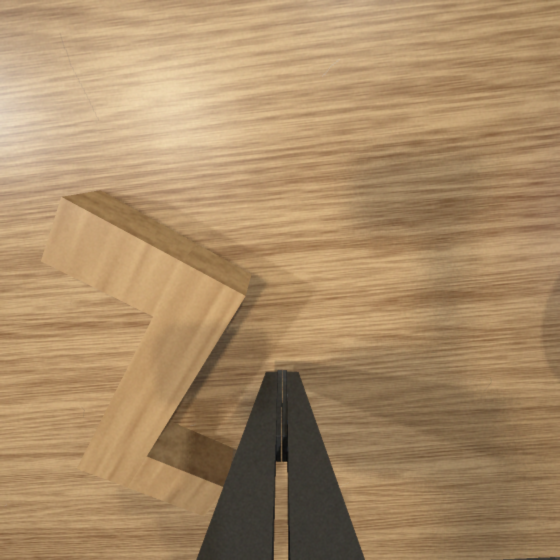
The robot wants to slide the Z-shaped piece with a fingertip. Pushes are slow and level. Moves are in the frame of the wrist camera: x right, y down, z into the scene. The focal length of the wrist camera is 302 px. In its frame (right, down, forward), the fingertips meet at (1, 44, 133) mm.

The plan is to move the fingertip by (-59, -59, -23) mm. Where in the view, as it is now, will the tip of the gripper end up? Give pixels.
(120, 240)

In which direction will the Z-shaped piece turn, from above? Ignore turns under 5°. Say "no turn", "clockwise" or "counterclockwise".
counterclockwise

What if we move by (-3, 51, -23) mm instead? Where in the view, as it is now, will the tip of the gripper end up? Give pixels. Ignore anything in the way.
(274, 540)

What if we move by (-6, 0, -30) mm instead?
(264, 410)

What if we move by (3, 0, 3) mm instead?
(289, 378)
